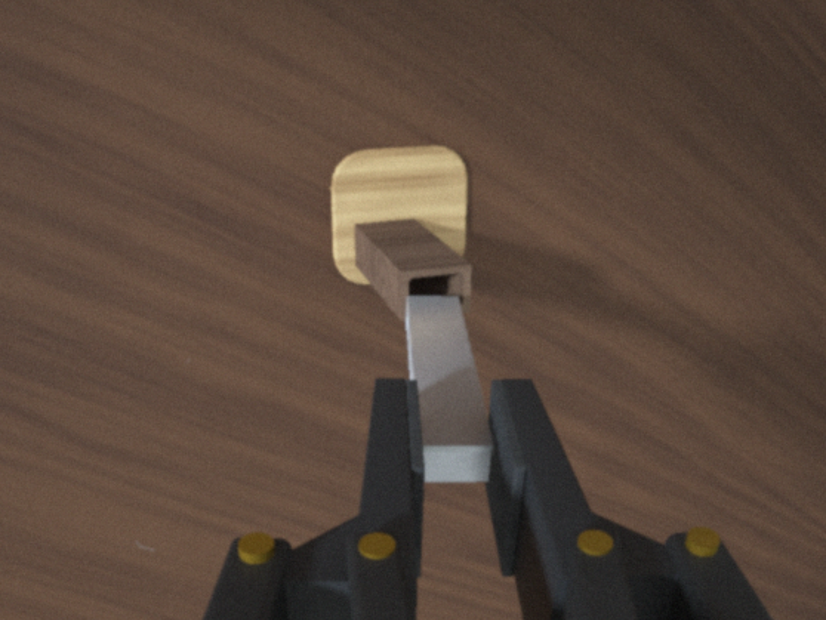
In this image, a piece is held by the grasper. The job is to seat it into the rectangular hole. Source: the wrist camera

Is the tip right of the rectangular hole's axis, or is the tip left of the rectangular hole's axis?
Left
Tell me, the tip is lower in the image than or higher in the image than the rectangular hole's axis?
Lower
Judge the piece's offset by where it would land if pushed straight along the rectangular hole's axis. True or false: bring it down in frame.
False
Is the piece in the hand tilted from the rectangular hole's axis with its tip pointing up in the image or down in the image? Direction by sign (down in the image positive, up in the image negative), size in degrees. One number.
-0.1
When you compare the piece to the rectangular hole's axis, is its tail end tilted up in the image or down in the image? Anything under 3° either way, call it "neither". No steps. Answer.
neither
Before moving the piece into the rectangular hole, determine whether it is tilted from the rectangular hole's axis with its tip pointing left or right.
Right
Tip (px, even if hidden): (432, 309)
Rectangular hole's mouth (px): (436, 292)
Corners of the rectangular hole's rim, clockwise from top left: (408, 278), (464, 272), (463, 306), (408, 313)
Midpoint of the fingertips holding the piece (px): (451, 430)
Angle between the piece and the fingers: 0.0°
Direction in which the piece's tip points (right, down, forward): [0.00, -0.50, 0.87]
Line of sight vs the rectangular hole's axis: 29.1°
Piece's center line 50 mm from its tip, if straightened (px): (514, 397)
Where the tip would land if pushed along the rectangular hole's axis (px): (428, 305)
